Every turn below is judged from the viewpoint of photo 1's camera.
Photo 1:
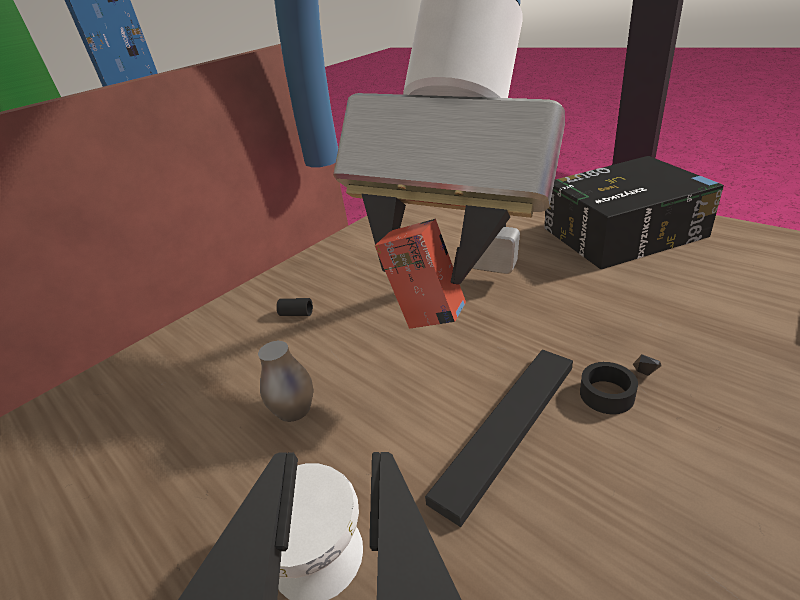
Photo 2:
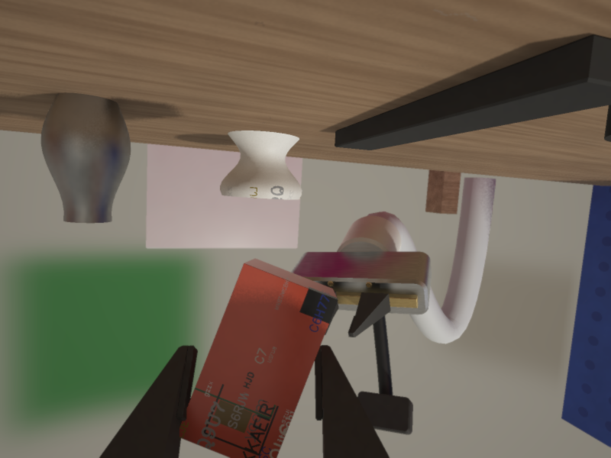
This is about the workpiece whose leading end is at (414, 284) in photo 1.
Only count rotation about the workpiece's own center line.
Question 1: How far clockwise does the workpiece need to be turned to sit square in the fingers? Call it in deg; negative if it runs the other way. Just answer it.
21.6
